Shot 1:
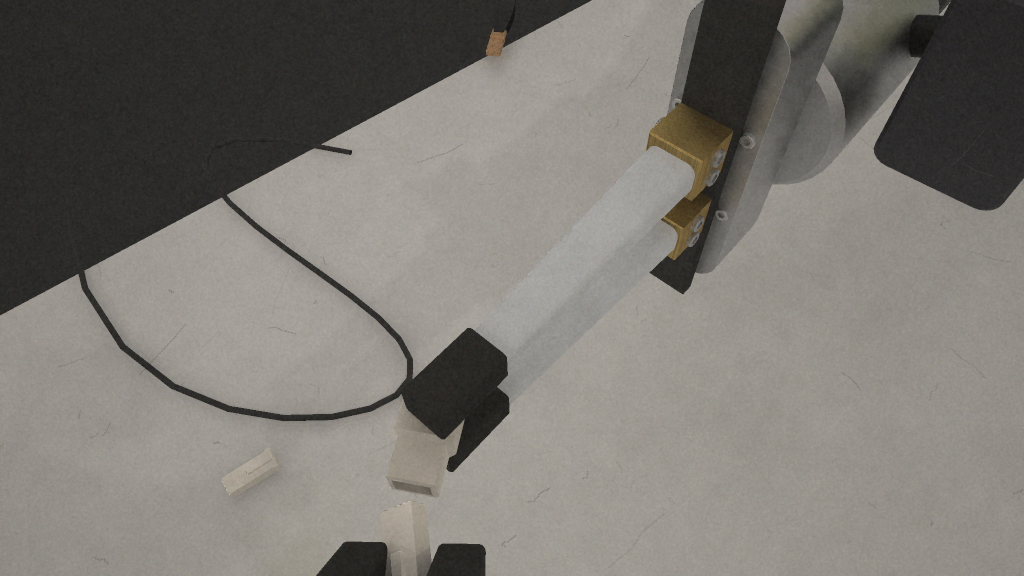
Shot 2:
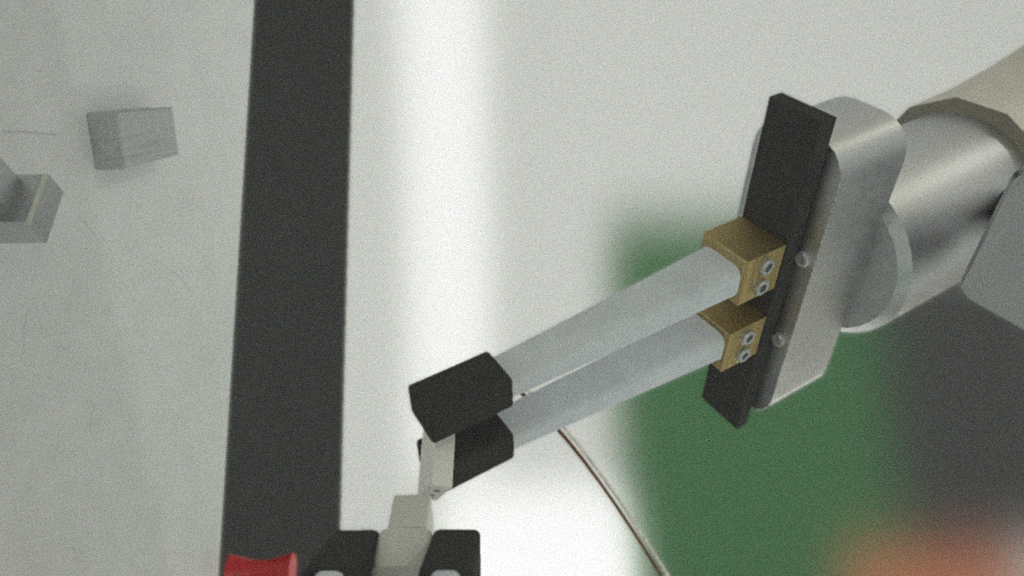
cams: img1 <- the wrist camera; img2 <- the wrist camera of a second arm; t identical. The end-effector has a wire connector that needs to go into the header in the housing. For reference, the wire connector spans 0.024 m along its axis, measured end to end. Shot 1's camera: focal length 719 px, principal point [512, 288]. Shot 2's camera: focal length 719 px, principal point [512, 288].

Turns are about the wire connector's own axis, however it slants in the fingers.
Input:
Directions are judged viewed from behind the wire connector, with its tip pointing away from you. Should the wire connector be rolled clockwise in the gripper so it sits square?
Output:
Yes
